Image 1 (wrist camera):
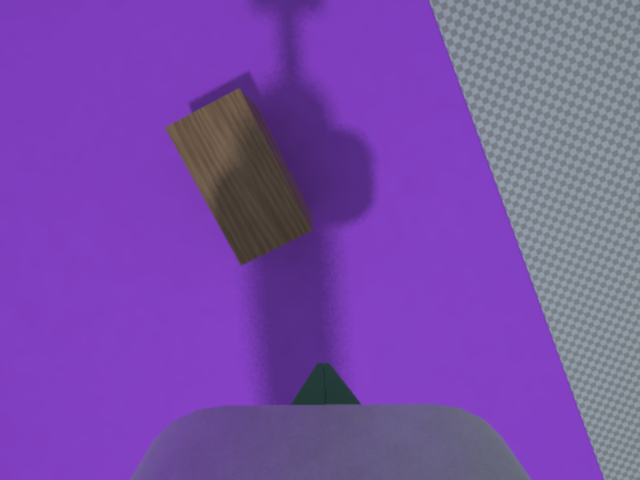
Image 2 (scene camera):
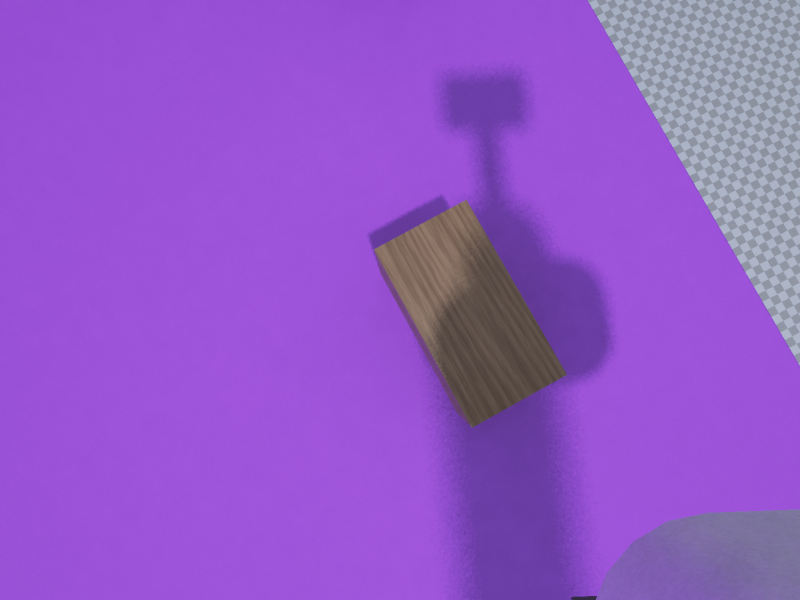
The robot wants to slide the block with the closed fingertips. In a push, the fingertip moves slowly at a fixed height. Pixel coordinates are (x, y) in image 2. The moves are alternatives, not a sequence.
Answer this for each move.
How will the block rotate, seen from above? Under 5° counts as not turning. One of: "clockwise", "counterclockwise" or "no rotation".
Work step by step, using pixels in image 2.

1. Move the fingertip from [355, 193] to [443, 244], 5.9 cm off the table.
Center of mass: [461, 317]
Looking along the push, its line passes 2.6 cm left of the center of mass.
Pushing on the left turns it clockwise.
Answer: clockwise

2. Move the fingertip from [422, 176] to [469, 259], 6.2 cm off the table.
Center of mass: [461, 317]
Looking along the push, its line passes 1.5 cm left of the center of mass.
Pushing on the left turns it clockwise.
Answer: clockwise

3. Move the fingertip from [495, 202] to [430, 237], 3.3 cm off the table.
Center of mass: [461, 317]
Looking along the push, its line passes 4.8 cm right of the center of mass.
Pushing on the right turns it counterclockwise.
Answer: counterclockwise

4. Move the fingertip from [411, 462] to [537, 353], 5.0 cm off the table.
Center of mass: [461, 317]
Looking along the push, its line passes 4.0 cm right of the center of mass.
Pushing on the right turns it counterclockwise.
Answer: counterclockwise
